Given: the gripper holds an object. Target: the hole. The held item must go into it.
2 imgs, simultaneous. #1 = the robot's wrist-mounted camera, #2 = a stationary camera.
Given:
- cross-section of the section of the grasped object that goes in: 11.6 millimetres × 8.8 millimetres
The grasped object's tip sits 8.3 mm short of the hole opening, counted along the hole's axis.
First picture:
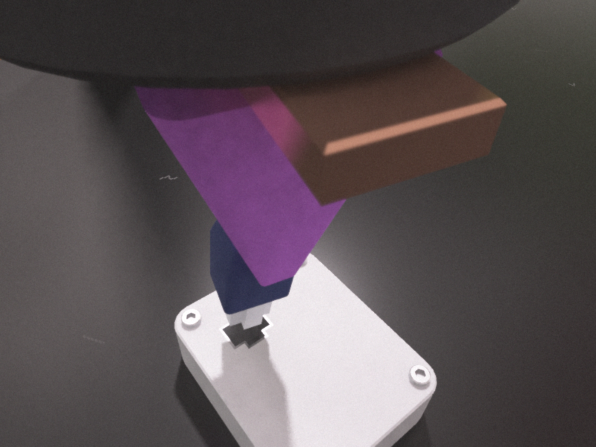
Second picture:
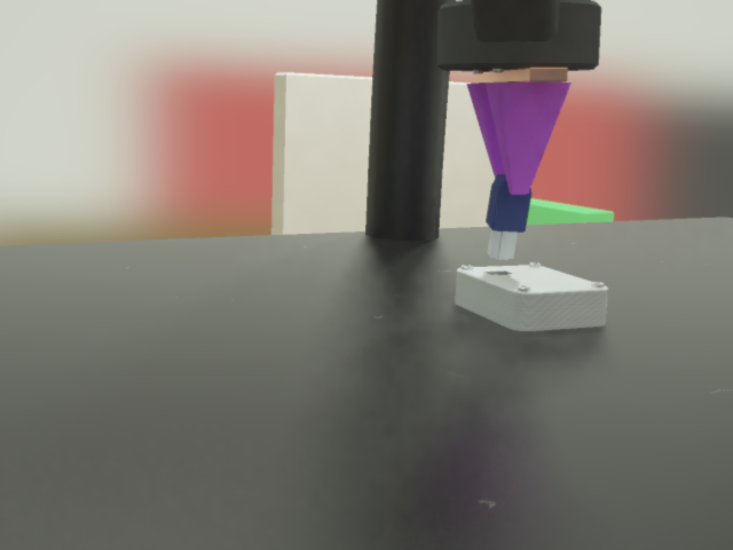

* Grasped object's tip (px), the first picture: (245, 309)
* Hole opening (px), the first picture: (246, 327)
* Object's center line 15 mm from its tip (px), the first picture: (249, 283)
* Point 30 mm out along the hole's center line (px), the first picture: (241, 258)
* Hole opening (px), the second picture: (498, 272)
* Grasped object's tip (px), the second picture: (500, 256)
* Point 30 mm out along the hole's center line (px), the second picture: (502, 212)
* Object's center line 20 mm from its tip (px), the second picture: (506, 217)
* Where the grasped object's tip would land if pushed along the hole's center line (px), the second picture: (499, 272)
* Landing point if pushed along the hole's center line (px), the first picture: (247, 326)
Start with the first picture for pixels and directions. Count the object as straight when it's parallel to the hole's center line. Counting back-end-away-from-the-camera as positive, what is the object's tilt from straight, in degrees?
-10 degrees
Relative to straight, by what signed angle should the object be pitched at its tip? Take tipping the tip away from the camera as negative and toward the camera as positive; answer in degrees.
+10°
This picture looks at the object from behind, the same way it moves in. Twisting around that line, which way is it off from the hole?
Clockwise.
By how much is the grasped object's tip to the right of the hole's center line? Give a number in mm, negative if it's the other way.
0.2
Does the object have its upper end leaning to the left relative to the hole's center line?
No
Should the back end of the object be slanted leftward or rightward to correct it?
It should be slanted leftward.
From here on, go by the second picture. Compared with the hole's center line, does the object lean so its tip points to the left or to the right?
Left
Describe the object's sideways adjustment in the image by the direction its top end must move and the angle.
Left, 6°
